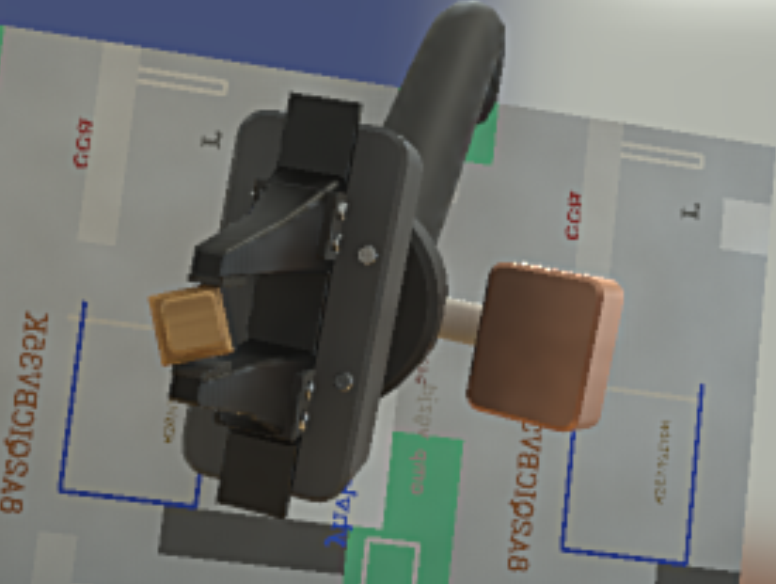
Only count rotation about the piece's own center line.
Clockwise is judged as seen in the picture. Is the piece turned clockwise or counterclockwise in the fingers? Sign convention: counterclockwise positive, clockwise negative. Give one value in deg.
22

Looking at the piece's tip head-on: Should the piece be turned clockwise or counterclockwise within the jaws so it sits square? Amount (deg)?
22 degrees clockwise

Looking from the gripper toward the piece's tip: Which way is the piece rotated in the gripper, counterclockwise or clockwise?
clockwise

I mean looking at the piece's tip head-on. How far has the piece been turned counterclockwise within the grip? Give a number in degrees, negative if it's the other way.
22

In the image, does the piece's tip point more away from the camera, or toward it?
toward
